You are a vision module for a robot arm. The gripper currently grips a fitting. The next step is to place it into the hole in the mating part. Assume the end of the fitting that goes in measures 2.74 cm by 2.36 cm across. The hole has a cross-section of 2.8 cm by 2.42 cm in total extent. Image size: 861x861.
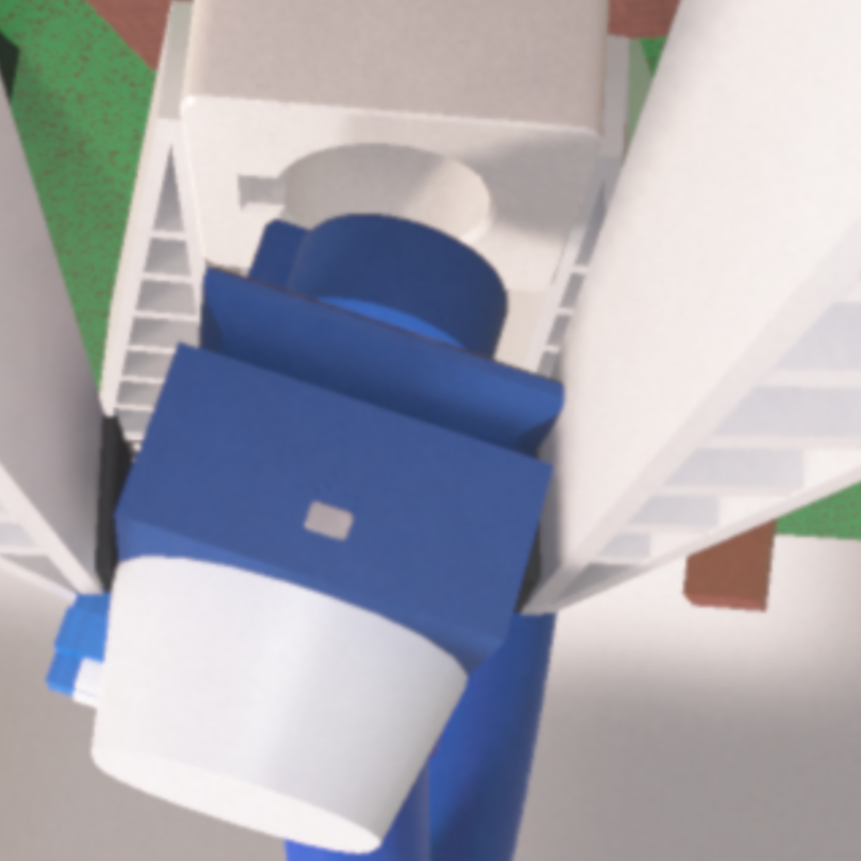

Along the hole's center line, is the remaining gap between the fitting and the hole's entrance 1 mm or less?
No
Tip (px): (404, 274)
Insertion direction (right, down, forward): [0.09, -0.97, 0.24]
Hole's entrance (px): (383, 205)
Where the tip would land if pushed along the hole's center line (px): (413, 167)
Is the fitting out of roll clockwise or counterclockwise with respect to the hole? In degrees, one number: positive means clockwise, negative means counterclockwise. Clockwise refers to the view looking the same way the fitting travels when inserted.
+6
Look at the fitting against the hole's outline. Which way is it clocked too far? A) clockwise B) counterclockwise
A
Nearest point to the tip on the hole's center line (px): (374, 308)
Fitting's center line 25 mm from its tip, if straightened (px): (386, 495)
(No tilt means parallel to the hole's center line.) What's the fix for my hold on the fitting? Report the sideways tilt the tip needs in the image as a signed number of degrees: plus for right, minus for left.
-12°
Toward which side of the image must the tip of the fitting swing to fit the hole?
Left
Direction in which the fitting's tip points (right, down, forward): [0.29, -0.92, 0.26]
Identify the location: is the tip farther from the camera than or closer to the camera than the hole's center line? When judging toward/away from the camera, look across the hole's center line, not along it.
Closer
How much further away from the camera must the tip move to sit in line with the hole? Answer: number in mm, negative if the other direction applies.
+8.7
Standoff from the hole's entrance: 12.9 mm
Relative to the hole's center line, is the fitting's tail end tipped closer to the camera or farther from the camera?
Closer
